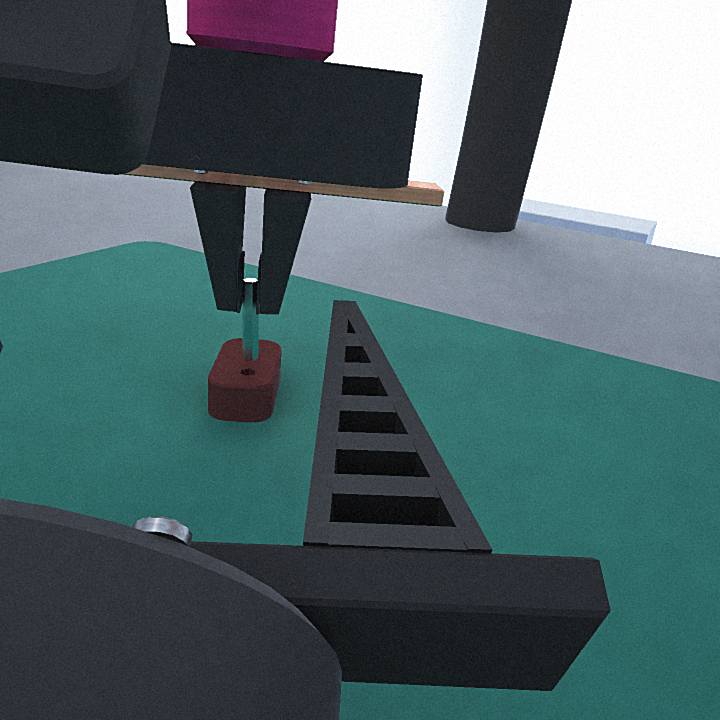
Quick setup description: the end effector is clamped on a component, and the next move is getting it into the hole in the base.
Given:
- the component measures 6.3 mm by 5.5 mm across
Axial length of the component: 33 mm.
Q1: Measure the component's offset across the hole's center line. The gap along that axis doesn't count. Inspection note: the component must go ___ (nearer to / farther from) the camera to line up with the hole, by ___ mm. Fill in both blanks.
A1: Nearer to, 6.4 mm

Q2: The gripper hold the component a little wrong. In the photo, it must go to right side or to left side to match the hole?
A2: Left side

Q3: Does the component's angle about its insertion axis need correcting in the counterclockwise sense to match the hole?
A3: No.
